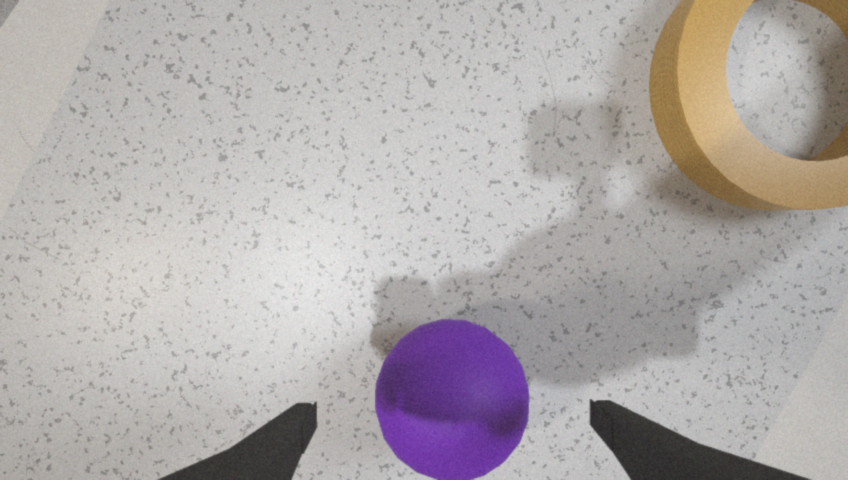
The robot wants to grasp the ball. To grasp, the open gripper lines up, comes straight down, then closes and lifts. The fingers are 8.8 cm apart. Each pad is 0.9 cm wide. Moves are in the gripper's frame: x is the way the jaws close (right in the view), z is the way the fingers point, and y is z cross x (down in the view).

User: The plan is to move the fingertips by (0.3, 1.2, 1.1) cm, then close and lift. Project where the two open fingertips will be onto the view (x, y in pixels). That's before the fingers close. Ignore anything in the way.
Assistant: (333, 435) and (587, 432)

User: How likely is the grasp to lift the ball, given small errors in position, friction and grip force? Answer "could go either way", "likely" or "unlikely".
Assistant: unlikely
